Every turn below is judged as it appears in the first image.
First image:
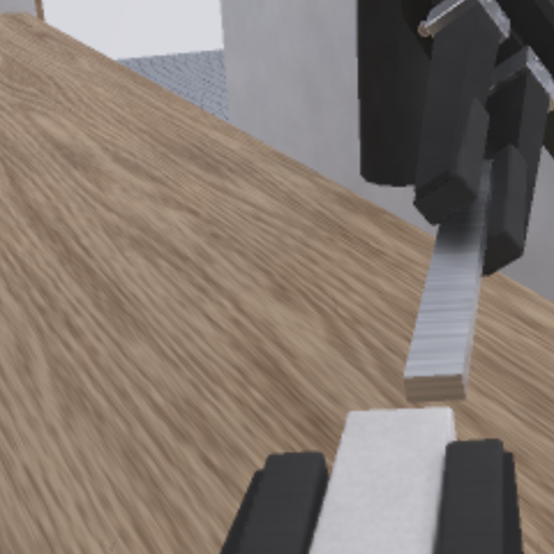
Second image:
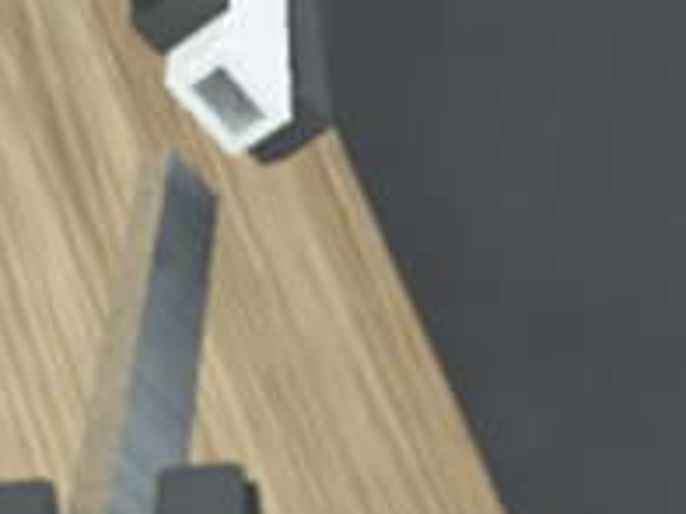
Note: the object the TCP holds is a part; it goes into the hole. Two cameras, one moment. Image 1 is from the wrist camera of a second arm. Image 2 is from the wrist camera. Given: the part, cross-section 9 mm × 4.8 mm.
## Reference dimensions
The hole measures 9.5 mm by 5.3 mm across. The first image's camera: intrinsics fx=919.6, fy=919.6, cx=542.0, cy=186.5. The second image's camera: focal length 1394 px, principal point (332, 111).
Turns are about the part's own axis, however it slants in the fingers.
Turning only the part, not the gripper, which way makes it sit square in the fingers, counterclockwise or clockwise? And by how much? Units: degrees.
31 deg counterclockwise

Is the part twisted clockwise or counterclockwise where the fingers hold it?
Clockwise
